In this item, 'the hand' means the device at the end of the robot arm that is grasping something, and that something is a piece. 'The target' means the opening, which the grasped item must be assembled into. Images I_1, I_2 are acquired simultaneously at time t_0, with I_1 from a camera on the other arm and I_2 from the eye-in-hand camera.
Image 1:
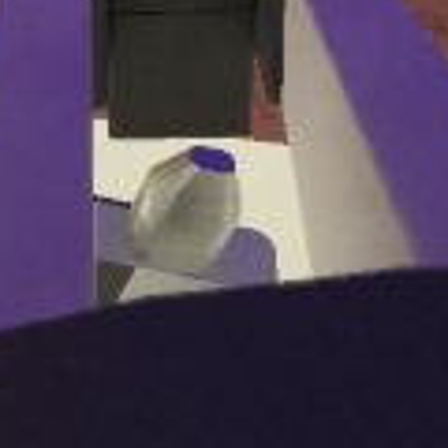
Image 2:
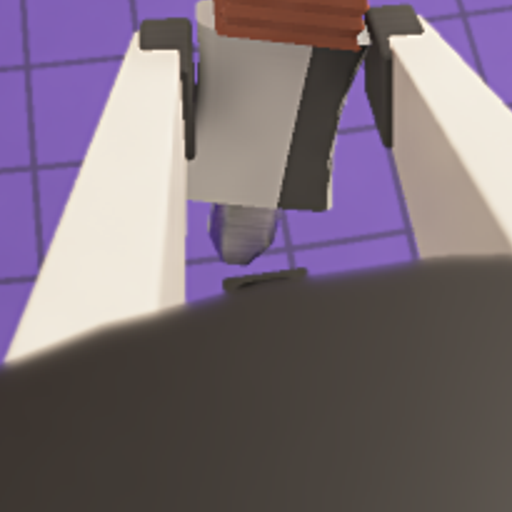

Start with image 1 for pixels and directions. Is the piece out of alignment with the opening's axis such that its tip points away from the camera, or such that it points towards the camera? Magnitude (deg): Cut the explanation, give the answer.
Towards, 7 deg
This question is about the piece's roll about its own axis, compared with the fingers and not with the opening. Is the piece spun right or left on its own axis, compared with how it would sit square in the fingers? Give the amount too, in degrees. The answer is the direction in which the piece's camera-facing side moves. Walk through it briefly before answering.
Across its tip, its midline runs from (190, 154) to (235, 164)
Square in the fingers, that would run from (190, 154) to (234, 164)
So it's rolled about 1° left
Answer: Left, 1 deg
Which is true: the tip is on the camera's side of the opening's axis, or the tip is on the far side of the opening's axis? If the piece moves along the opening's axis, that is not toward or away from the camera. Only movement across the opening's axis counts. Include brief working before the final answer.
Image 1: tip at (212, 159), opening at (177, 105)
Image 2: tip at (235, 258), opening at (266, 297)
Let g be the gap along the axis, d the offset away from image 1's camera, and s the offset to the right in image 1
s ≈ 3.7 mm
In image 1 it looks 5.7 mm out along the axis: 0.8 g - 0.6 d + 0.01 s = 5.7
In image 2 it looks 7.2 mm out along the axis: 0.66 g + 0.75 d + 0.02 s = 7.2
Solving: g = 8.6 mm, d = 2.0 mm
Answer: Far side
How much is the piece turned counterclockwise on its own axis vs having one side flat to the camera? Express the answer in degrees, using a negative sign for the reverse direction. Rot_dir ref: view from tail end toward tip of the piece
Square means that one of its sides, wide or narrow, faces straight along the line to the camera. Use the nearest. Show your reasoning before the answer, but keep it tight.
Across its tip, its midline runs from (190, 154) to (235, 164)
Square to the camera, that would run from (191, 148) to (233, 170)
So it's rolled about 21° clockwise
Answer: -21
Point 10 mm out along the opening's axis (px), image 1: (176, 181)
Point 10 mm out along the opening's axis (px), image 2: (258, 256)
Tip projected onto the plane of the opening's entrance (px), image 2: (242, 292)
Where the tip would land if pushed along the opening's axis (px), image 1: (214, 94)
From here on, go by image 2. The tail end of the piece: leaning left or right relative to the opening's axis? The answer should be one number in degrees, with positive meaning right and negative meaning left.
+19
